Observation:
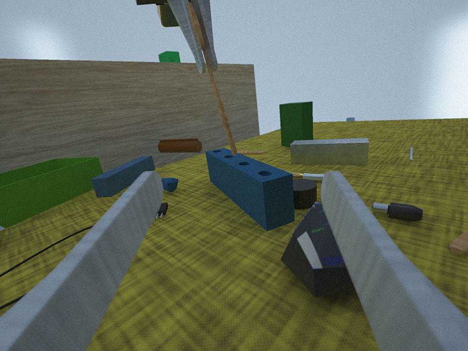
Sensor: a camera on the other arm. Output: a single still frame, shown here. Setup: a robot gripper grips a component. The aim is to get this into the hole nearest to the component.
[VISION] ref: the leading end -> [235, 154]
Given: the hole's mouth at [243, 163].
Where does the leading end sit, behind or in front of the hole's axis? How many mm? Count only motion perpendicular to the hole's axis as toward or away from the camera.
Can't tell exactly from this view: somewhere between 7.0 mm in front and 11.0 mm behind. I'd look again from closer, or from another side.
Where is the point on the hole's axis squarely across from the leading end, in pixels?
[242, 153]
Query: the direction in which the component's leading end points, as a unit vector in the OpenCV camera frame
[0.28, 0.90, 0.33]
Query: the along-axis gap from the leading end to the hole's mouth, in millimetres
12.1 mm
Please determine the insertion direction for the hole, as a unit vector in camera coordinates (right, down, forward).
[0.12, 0.94, 0.31]
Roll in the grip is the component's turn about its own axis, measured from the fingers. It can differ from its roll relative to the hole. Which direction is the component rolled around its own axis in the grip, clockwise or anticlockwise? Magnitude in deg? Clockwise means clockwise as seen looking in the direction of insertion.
Unclear from this view: somewhere between 38 degrees clockwise and 10 degrees anticlockwise. A closer look or another angle would help.
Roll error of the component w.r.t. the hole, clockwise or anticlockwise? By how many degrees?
Can't tell exactly from this view: probably between 50 degrees clockwise and 3 degrees clockwise. A closer look or another angle would help.
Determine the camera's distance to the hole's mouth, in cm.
26.1 cm
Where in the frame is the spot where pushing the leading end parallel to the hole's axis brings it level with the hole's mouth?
[236, 165]
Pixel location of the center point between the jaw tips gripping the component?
[209, 71]
